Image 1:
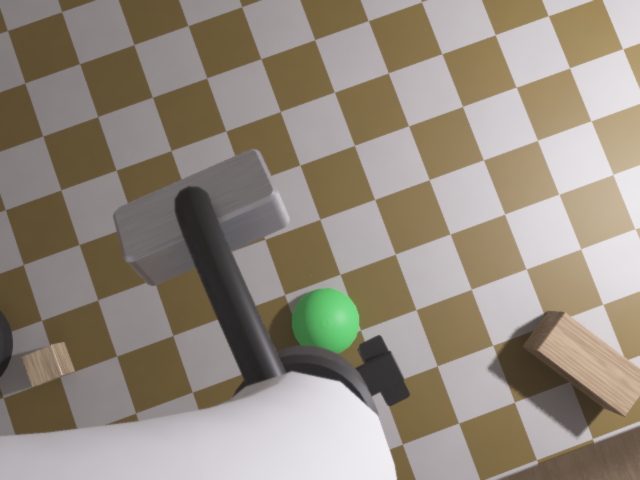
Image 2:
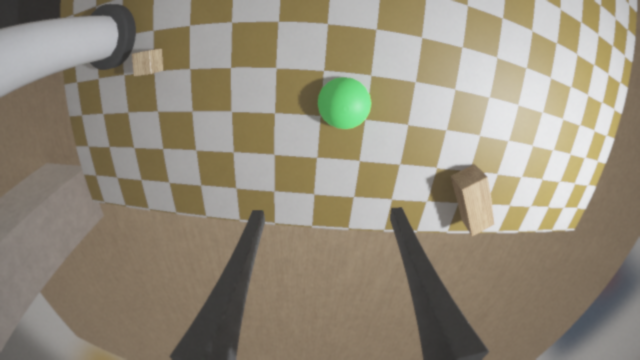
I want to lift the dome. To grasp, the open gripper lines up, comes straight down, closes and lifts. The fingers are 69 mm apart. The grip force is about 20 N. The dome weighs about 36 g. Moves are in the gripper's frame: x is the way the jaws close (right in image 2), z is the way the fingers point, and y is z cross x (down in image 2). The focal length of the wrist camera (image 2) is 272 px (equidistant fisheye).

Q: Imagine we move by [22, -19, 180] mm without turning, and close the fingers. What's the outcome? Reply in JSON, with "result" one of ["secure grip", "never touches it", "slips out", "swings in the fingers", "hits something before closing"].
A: {"result": "secure grip"}
